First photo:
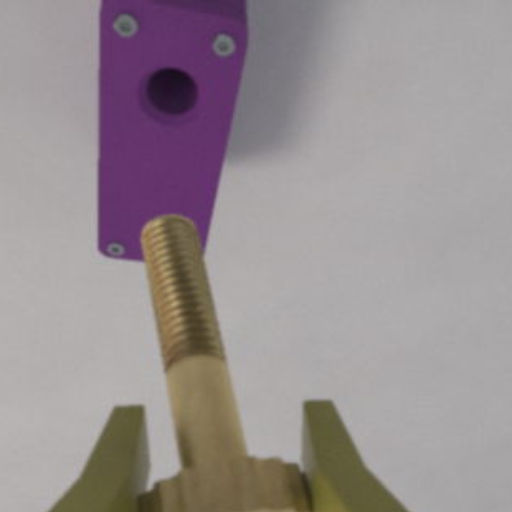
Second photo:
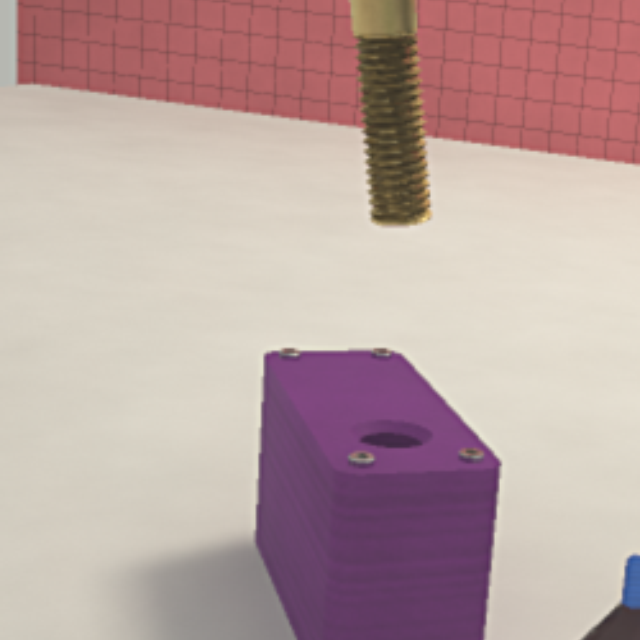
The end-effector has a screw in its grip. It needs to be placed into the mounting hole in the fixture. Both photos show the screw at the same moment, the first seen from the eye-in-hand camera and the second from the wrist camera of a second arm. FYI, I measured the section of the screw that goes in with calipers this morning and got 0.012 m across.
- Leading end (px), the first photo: [169, 234]
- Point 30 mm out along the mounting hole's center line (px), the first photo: [169, 185]
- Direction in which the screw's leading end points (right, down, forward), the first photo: [-0.23, -0.85, 0.48]
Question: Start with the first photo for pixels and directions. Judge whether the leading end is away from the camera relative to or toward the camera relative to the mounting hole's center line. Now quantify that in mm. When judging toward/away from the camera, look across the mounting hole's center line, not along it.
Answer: Away, 2.2 mm
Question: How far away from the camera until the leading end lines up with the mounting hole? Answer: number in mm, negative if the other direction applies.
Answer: -2.2
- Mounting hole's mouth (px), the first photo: [172, 97]
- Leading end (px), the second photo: [401, 219]
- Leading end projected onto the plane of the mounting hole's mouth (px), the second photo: [385, 430]
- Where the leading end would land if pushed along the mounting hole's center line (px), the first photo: [173, 105]
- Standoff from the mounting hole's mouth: 42.2 mm
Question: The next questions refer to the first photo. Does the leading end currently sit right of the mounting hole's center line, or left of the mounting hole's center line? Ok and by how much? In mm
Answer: Right, 0.4 mm
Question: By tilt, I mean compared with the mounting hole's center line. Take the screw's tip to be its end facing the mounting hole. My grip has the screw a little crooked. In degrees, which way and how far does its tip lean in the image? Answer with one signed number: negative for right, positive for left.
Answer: 10°
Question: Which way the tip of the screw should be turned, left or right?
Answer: It should be turned to the right.
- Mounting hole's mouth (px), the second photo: [391, 433]
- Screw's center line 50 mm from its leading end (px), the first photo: [211, 446]
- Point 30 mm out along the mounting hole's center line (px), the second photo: [402, 284]
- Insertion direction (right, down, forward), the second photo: [-0.12, 0.96, 0.25]
